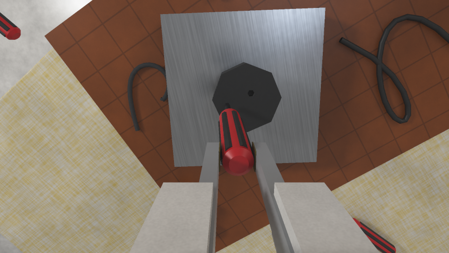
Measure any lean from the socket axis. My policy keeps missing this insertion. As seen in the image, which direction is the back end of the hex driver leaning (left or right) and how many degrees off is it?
Right, 2.4 degrees
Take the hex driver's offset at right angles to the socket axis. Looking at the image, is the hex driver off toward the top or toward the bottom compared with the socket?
It's off toward the bottom of the image.
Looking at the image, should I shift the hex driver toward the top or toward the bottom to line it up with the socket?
Shift it toward the top of the image.
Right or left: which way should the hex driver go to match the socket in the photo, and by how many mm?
Right, 22 mm
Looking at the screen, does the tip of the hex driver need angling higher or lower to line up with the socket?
Lower
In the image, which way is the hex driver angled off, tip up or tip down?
Tip up
